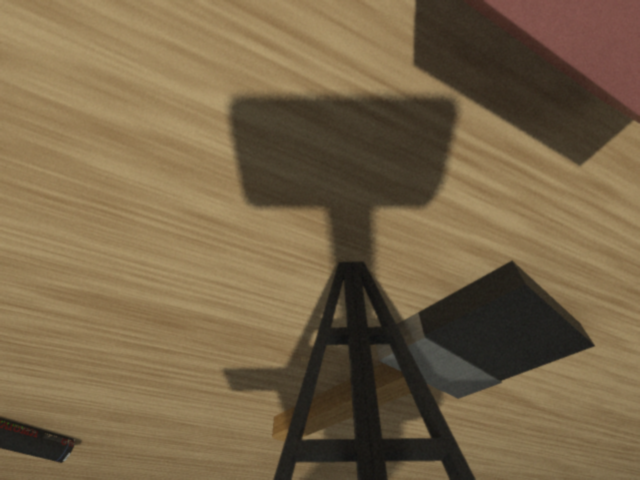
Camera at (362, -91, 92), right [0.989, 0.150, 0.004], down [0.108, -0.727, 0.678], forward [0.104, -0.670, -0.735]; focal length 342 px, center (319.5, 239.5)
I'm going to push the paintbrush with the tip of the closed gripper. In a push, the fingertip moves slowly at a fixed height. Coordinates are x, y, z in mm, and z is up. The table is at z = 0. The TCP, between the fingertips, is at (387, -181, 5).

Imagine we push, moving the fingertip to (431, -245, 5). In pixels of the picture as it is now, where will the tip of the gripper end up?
(409, 359)

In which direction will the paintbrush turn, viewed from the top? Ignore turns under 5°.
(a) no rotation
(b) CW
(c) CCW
a

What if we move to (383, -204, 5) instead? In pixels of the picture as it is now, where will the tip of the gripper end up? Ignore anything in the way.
(328, 301)
